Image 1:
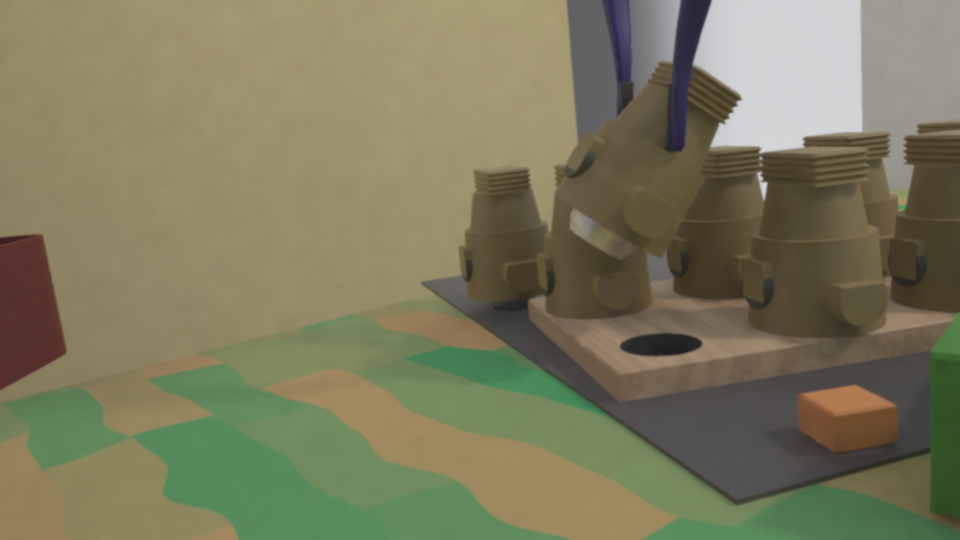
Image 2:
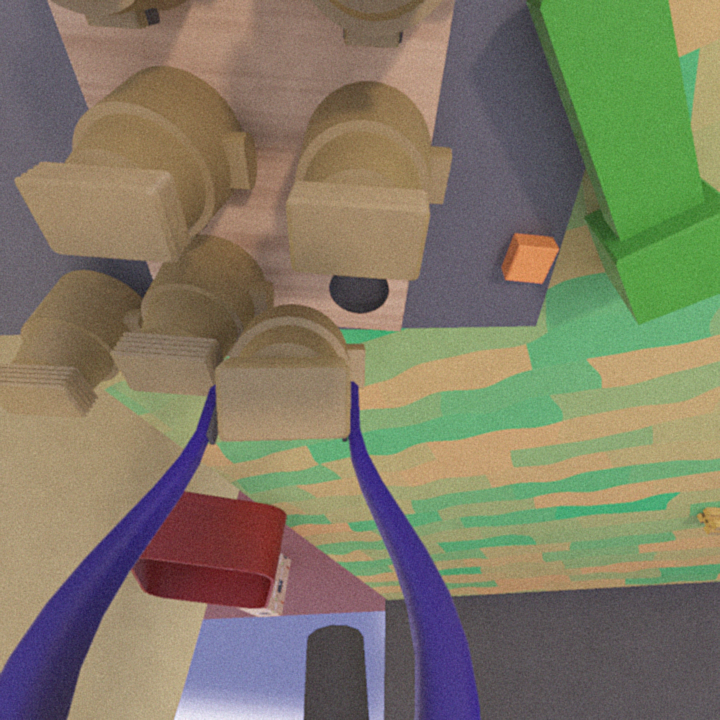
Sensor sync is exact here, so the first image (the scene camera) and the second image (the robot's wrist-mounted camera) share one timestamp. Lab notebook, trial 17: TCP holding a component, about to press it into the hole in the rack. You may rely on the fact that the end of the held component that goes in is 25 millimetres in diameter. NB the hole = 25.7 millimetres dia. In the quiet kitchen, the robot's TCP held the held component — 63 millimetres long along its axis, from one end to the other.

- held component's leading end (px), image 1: (595, 243)
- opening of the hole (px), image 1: (660, 344)
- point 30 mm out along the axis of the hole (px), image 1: (654, 251)
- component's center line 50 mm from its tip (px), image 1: (677, 112)
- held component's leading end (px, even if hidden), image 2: (294, 356)
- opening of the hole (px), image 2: (359, 290)
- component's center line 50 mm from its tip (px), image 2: (287, 389)
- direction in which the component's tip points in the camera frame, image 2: [-0.12, -0.20, 0.97]
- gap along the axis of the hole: 30.9 mm
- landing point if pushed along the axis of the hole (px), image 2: (305, 307)
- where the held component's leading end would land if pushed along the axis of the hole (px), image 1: (602, 332)
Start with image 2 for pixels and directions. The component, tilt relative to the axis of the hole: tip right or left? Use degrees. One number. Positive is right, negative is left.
-3
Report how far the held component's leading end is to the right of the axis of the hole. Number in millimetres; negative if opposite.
-21.5
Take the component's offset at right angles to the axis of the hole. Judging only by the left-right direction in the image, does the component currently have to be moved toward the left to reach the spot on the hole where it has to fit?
No
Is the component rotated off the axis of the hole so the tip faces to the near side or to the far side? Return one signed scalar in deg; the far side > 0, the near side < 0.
36
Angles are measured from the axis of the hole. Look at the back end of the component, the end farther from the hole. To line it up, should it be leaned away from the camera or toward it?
Away
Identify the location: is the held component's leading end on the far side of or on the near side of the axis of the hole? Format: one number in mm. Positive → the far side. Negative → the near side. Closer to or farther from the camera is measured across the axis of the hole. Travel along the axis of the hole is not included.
14.4
